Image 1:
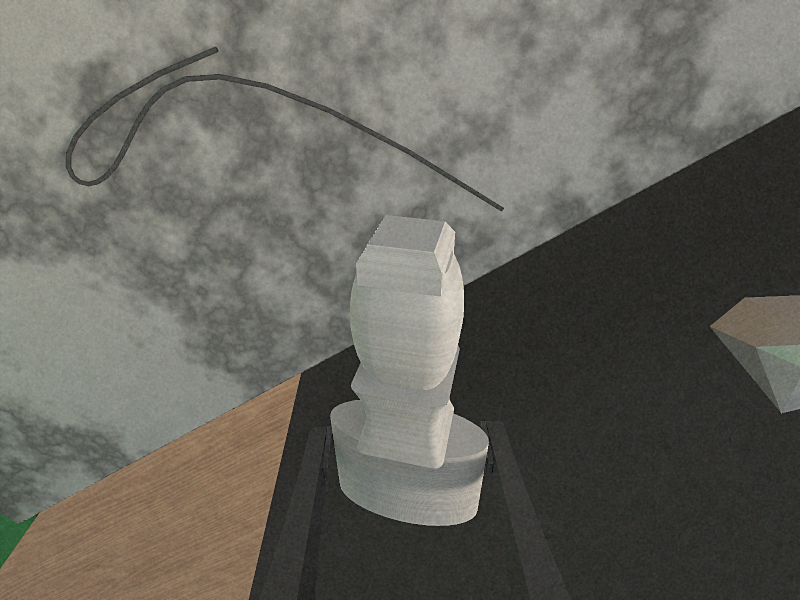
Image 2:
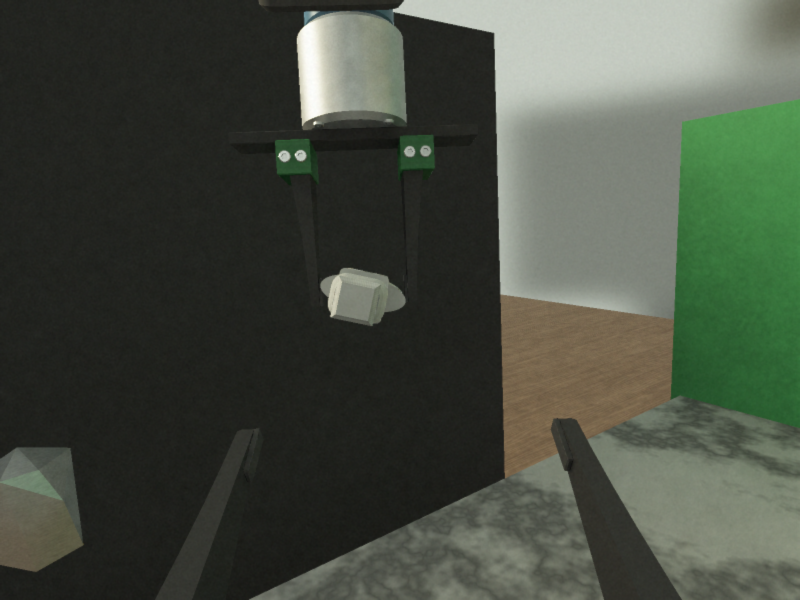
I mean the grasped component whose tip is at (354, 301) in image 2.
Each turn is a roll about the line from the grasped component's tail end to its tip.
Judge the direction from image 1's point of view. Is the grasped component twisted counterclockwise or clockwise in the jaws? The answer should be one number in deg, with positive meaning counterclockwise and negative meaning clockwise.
-15
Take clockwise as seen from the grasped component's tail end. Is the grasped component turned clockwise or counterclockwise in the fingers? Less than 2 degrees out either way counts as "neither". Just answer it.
Counterclockwise
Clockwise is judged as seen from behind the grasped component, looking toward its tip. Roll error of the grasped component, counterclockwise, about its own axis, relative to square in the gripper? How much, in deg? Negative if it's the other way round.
15
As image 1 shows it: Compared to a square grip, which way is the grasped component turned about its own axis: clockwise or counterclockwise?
Clockwise
